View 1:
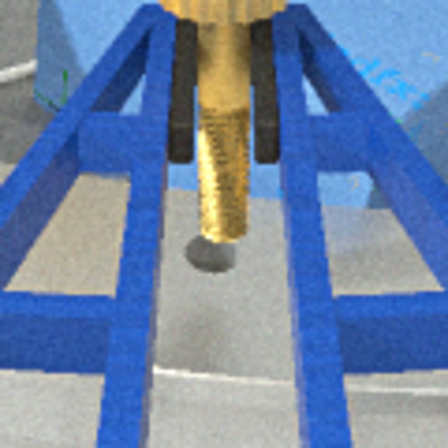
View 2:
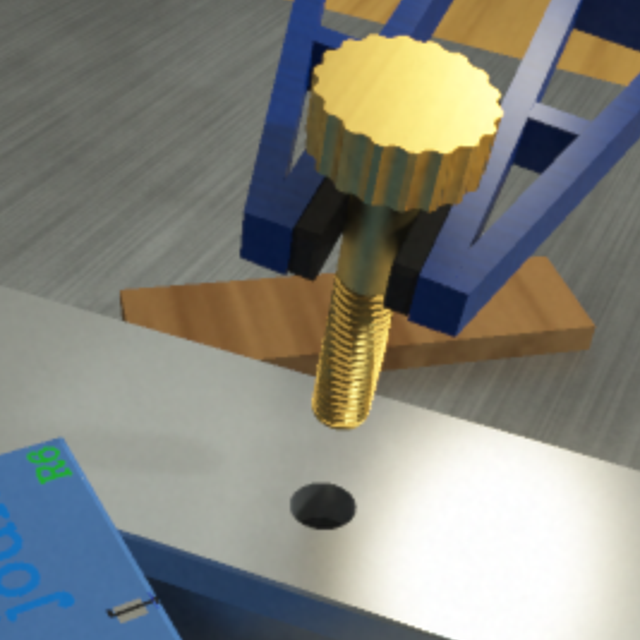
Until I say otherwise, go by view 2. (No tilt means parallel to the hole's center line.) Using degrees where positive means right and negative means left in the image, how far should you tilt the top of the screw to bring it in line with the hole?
-5°

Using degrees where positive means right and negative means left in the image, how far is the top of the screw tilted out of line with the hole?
5°

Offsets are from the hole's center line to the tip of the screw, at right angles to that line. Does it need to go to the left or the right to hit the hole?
left

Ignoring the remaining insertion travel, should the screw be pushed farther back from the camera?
No.

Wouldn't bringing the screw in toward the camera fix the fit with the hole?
Yes

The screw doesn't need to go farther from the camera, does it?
No, it doesn't.

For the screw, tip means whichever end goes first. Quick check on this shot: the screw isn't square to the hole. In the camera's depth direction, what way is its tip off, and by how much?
Away from the camera, 10°

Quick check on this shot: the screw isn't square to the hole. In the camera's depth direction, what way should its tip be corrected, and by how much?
Toward the camera, 10°

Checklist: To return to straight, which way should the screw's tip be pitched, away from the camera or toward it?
The tip should be pitched 10° toward the camera.
